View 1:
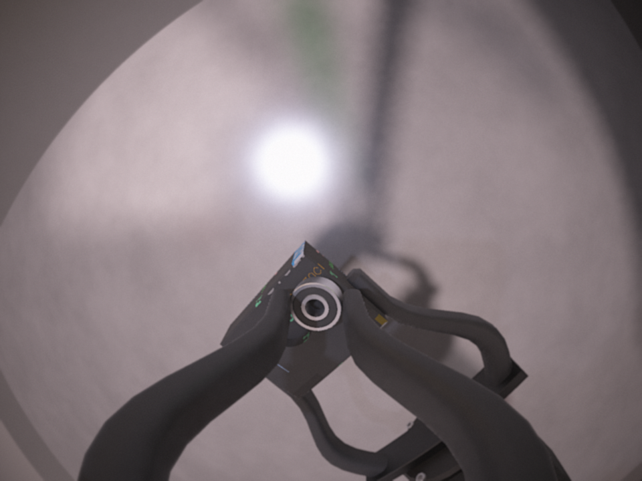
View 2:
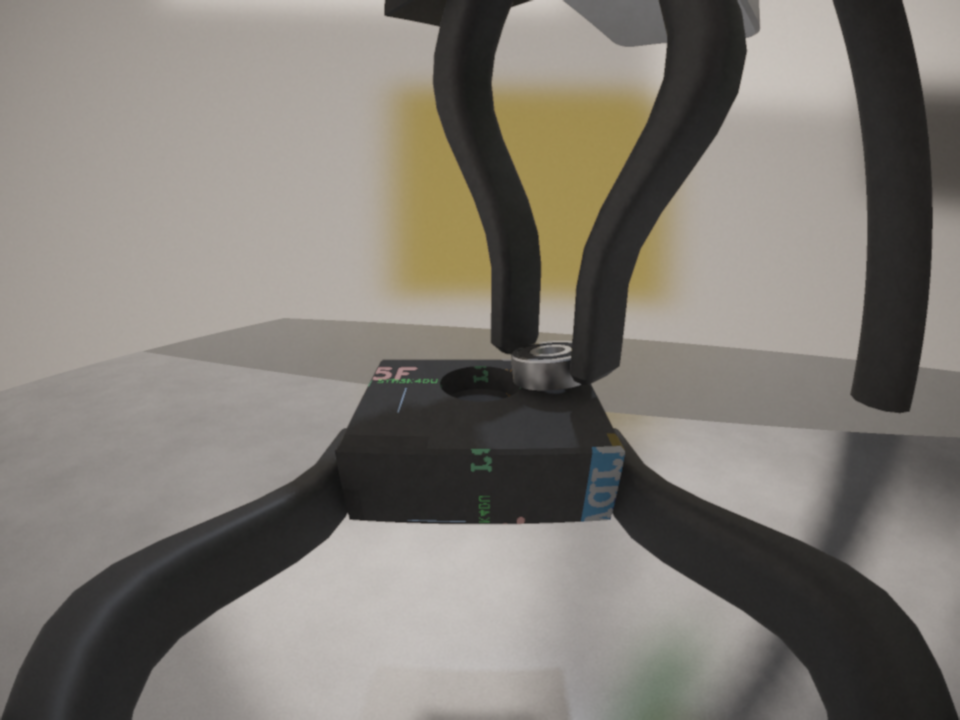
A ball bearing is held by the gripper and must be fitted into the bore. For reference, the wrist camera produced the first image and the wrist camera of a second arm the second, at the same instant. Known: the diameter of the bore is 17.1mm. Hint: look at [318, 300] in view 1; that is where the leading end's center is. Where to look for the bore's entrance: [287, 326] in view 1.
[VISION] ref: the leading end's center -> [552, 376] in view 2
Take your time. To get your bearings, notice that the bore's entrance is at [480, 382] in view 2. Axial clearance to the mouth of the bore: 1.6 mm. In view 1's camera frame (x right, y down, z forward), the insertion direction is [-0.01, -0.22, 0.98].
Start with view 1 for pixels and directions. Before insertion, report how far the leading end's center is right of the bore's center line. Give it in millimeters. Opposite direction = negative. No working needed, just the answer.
9.3
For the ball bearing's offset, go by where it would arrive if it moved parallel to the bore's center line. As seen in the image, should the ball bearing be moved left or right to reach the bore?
Left
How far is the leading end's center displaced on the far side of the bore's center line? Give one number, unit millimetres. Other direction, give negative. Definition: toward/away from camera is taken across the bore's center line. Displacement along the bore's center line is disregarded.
-11.6
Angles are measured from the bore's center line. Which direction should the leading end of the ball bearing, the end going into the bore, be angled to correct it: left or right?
left
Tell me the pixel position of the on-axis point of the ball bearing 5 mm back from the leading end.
[315, 307]
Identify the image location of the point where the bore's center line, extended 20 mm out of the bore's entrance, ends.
[280, 360]
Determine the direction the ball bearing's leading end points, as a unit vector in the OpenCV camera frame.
[0.17, -0.22, 0.96]
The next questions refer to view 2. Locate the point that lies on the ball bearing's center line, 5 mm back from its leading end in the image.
[550, 353]
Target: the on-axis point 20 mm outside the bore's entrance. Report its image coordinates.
[480, 288]
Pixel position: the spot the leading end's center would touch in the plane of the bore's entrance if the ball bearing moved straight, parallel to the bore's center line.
[552, 384]
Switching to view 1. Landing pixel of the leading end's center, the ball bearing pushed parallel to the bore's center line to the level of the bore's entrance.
[318, 298]
